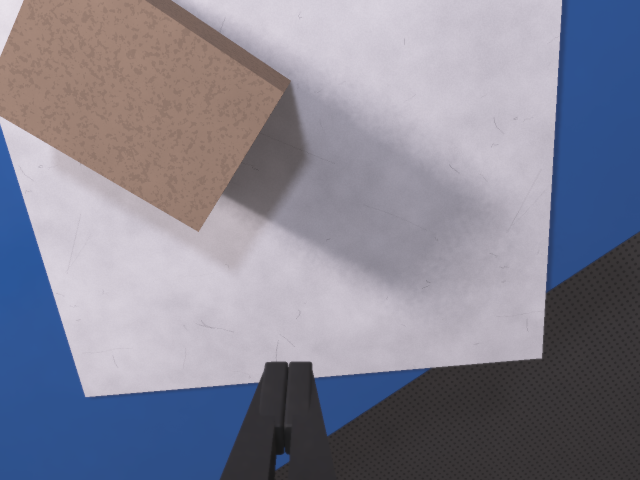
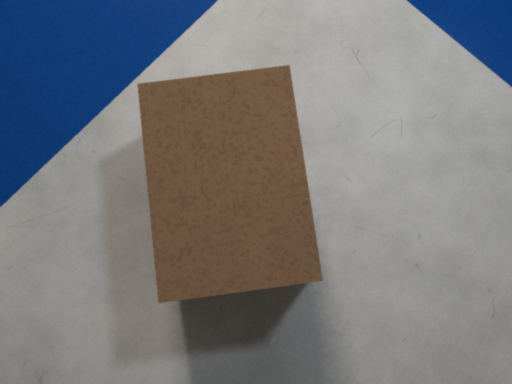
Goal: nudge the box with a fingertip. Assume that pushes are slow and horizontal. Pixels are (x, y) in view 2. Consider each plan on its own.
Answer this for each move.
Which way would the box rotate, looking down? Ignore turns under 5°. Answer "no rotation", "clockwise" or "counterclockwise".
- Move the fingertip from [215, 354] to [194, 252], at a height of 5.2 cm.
clockwise
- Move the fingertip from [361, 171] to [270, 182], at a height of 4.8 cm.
no rotation
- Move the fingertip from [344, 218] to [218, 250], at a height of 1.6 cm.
clockwise
